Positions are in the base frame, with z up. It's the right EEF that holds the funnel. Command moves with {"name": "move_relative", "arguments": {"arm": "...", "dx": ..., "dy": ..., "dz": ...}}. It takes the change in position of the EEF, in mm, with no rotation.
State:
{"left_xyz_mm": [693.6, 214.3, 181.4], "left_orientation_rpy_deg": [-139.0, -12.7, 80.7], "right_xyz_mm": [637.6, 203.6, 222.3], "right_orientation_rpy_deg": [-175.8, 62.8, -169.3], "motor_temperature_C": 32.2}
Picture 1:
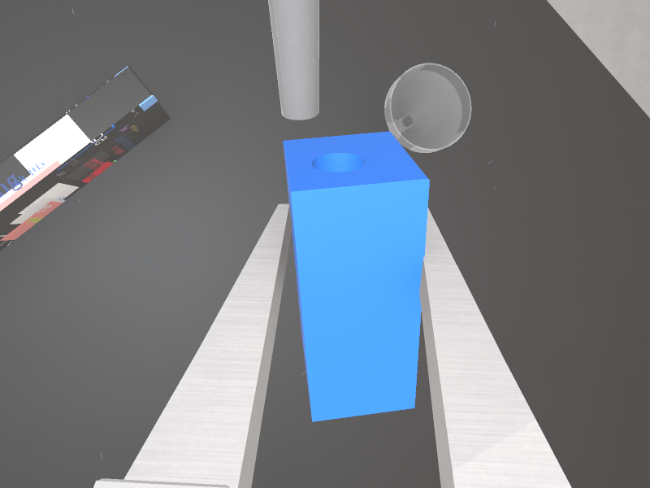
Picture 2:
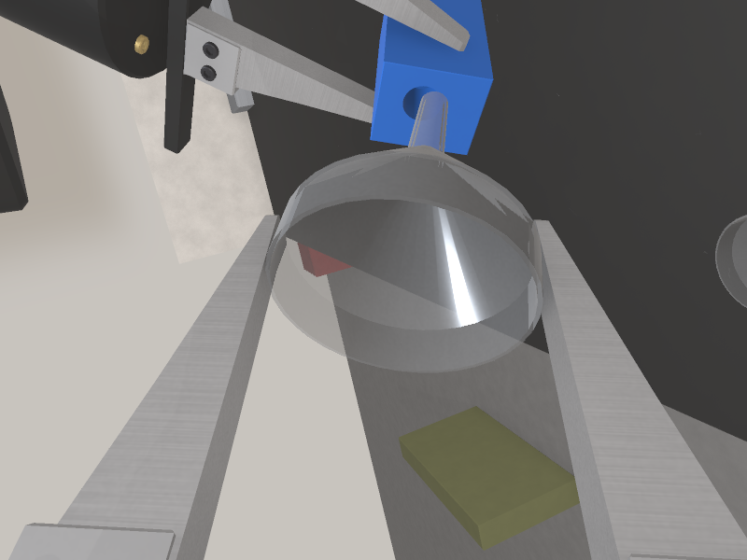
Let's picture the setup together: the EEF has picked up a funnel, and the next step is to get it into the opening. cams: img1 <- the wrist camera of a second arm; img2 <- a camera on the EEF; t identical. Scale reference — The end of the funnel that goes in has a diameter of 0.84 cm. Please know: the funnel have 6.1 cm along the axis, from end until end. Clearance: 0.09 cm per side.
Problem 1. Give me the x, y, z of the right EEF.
[637.6, 203.6, 222.3]
